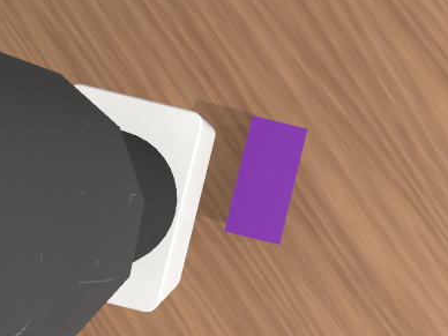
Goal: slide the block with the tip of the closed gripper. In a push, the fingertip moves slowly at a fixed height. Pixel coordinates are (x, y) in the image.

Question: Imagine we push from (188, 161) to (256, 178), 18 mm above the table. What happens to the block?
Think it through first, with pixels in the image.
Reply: In the image, it goes mostly right.
The center of mass is at (266, 180).
The push's line passes through the center of mass.
Pushing right, through the center of mass, slides it with almost no turn.
Answer: It slides along with almost no turn.
